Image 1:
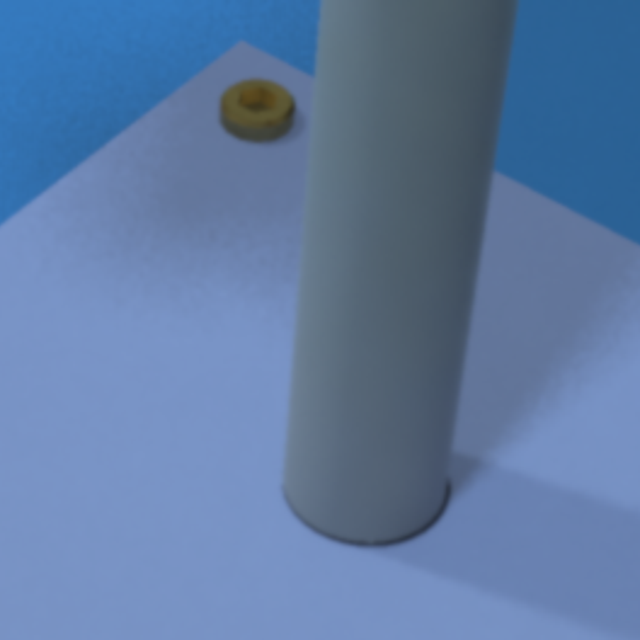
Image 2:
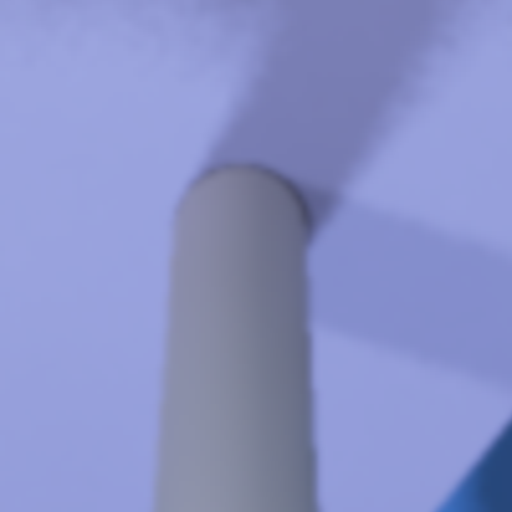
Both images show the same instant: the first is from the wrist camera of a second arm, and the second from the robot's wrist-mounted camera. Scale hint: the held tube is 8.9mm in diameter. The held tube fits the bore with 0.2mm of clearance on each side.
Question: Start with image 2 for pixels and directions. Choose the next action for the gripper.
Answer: It's lined up and straight, so guide it straight in.
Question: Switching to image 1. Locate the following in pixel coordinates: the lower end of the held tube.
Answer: [364, 482]
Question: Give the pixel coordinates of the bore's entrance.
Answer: [366, 484]
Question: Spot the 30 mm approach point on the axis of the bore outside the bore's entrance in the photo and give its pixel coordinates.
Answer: [415, 36]
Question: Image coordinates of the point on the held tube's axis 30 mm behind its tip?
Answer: [415, 31]
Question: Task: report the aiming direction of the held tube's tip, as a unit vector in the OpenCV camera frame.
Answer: [-0.03, 0.64, 0.77]
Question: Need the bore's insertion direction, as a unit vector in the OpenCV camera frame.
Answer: [-0.02, 0.64, 0.77]
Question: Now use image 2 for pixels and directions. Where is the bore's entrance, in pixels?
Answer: [241, 231]
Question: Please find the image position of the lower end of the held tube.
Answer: [239, 233]
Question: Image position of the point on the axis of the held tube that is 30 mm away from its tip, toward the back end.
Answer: [236, 430]
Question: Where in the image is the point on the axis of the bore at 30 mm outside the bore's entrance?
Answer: [237, 431]
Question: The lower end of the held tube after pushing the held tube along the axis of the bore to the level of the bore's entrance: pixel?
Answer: [239, 232]
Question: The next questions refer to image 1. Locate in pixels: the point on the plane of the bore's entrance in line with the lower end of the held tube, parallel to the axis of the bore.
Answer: [363, 484]
